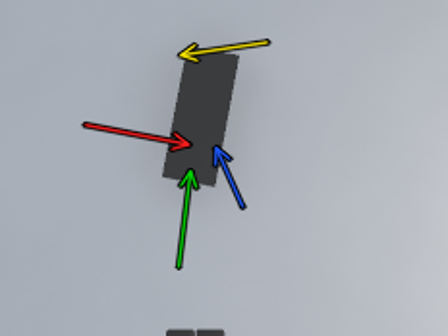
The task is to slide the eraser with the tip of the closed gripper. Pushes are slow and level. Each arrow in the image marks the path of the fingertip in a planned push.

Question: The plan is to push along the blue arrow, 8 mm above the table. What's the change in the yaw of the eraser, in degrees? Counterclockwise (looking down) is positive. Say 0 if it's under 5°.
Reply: -16
